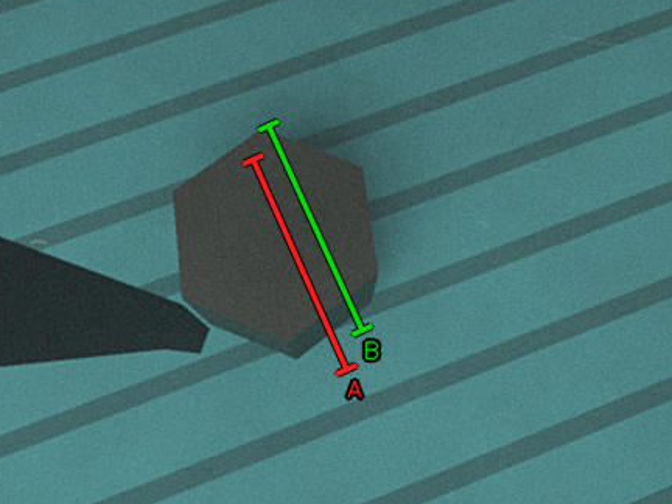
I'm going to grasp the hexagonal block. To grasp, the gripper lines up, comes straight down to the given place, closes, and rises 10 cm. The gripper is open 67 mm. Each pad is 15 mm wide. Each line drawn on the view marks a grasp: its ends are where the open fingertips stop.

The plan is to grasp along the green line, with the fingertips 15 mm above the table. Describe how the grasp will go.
It's held firmly, and lifts cleanly.
